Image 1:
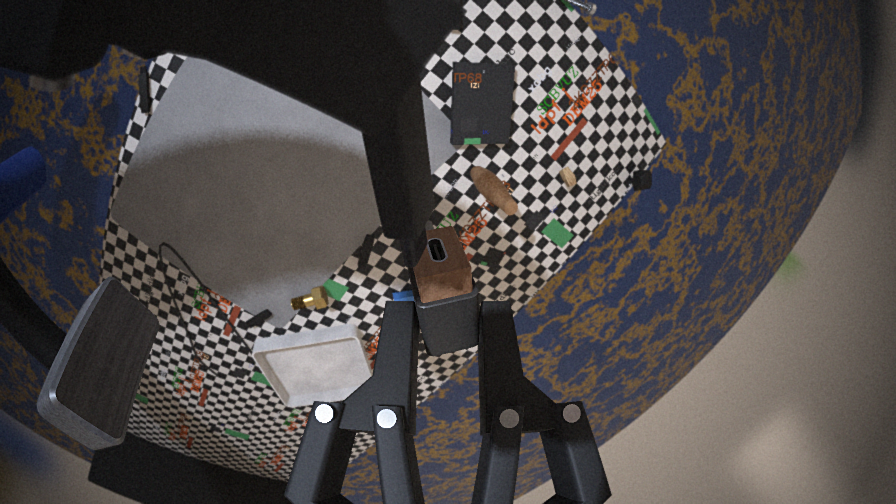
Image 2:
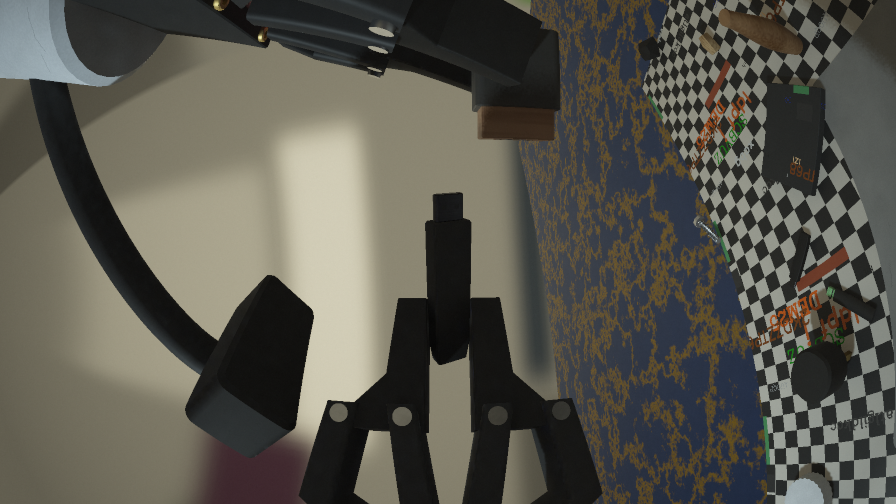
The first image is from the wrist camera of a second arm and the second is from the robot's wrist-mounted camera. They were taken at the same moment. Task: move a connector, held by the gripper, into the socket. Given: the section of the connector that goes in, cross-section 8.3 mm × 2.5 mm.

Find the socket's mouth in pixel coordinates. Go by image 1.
[436, 249]

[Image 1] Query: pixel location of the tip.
[416, 254]

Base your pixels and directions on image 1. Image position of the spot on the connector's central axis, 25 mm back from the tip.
[394, 121]

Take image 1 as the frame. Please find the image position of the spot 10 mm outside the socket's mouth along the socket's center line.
[432, 216]

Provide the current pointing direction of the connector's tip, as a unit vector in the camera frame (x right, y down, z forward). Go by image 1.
[0.08, 0.78, 0.62]

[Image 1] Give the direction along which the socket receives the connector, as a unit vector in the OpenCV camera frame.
[0.08, 0.78, 0.62]

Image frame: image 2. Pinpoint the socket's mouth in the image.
[514, 139]

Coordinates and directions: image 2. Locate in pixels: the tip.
[448, 193]

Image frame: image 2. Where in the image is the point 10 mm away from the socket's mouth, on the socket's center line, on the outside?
[513, 176]

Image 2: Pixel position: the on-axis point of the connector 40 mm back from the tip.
[449, 333]

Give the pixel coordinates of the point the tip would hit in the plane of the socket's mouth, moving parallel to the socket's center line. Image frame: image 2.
[447, 138]

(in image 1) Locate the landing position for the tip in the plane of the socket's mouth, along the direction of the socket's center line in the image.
[425, 305]

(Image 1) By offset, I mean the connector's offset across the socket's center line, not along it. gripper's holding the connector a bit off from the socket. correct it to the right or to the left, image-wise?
to the right

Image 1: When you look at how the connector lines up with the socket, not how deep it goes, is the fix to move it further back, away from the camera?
Yes

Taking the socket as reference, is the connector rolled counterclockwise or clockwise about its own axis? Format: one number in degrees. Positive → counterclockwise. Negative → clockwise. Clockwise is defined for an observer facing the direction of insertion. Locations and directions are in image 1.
-27.8

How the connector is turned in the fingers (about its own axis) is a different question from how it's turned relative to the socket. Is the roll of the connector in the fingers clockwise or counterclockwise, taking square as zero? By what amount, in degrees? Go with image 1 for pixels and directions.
clockwise, 27.8 degrees

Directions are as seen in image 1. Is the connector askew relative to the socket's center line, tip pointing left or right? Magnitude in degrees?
0.0 degrees
